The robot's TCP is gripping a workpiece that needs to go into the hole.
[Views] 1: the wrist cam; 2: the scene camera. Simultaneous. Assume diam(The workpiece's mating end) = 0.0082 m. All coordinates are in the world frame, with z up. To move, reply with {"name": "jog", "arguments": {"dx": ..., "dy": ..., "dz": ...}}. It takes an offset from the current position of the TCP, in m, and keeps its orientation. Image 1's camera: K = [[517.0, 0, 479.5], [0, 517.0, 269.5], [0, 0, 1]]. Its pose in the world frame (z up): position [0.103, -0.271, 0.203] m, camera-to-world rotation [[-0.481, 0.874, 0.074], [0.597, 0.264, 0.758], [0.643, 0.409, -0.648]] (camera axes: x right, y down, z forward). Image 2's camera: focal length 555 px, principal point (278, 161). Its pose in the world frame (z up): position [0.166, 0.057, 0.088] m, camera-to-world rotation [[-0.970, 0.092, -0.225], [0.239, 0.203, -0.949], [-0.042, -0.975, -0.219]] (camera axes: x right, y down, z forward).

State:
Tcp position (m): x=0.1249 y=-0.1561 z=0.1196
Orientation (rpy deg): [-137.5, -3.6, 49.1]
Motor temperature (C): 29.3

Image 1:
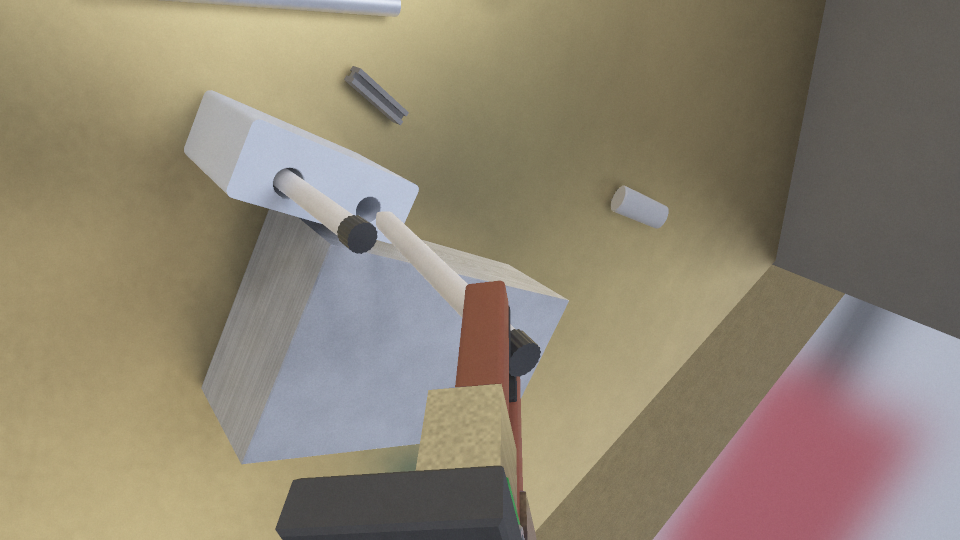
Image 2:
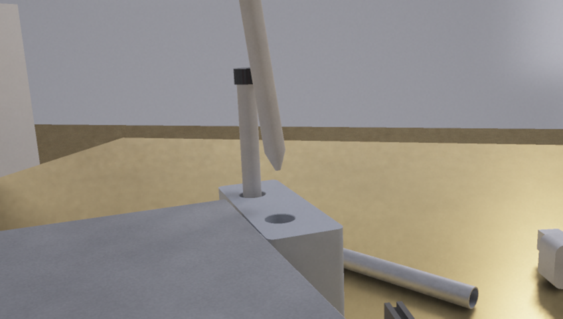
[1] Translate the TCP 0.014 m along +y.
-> {"name": "jog", "arguments": {"dx": 0.0000, "dy": 0.0140, "dz": 0.0000}}
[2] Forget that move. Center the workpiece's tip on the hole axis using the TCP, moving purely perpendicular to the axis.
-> {"name": "jog", "arguments": {"dx": 0.0018, "dy": 0.0071, "dz": 0.0000}}
